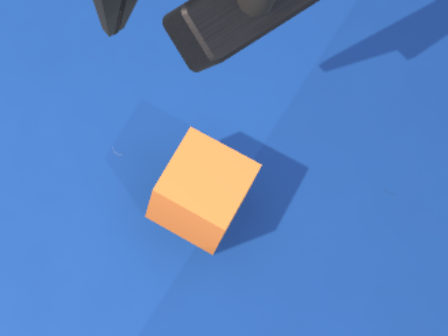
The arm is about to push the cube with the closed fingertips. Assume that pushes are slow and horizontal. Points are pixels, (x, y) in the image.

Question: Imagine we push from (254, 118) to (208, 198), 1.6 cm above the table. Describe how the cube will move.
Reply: It slides, and turns clockwise by about 20° (seen from above).
